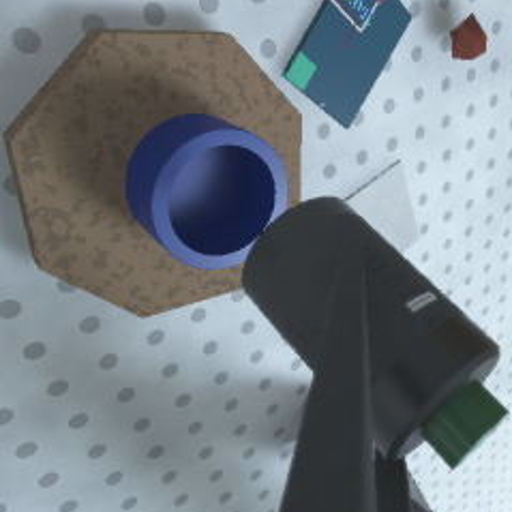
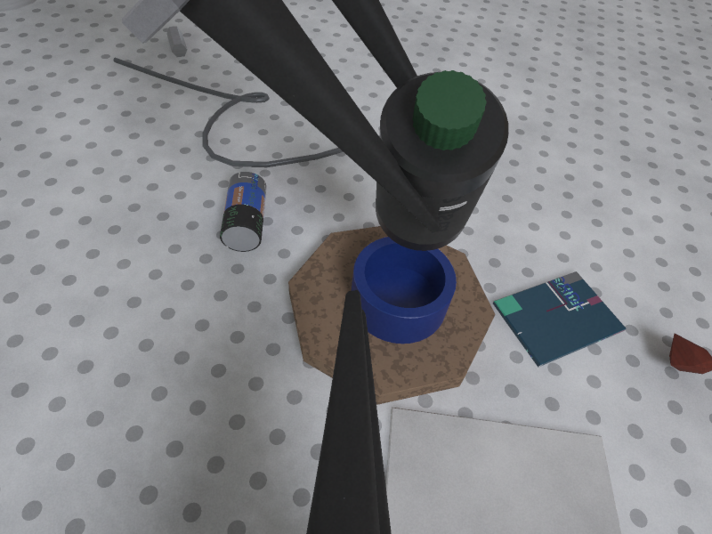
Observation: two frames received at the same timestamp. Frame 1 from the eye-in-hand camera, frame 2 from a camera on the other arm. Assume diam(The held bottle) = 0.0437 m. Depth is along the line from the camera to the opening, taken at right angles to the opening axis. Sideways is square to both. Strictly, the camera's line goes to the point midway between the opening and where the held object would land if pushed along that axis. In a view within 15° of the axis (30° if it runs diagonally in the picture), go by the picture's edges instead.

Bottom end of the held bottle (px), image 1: (295, 246)
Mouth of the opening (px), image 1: (225, 202)
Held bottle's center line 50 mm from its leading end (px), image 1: (399, 355)
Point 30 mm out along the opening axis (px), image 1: (265, 229)
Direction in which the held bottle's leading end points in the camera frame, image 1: [-0.66, -0.64, 0.39]
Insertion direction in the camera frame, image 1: [-0.64, -0.39, 0.66]
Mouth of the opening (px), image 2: (405, 273)
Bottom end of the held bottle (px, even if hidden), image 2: (421, 208)
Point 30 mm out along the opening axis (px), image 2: (414, 237)
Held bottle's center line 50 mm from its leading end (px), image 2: (436, 153)
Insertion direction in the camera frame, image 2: [-0.07, 0.62, 0.78]
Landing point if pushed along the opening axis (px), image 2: (405, 272)
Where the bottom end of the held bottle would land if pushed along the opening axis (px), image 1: (224, 200)
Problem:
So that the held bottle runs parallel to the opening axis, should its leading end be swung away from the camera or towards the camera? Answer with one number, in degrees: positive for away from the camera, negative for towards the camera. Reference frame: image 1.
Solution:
18
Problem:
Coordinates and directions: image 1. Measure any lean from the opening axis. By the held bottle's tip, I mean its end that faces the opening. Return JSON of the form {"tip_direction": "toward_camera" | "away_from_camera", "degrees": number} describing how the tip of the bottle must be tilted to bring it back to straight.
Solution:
{"tip_direction": "away_from_camera", "degrees": 18}
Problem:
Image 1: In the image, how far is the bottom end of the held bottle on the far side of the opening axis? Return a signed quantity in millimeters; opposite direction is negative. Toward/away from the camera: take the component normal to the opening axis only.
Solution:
-0.9
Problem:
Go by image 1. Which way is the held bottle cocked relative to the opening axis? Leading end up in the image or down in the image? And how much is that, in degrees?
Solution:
Up, 11 degrees
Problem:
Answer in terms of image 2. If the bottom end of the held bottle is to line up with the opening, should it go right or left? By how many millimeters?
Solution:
0.0 mm
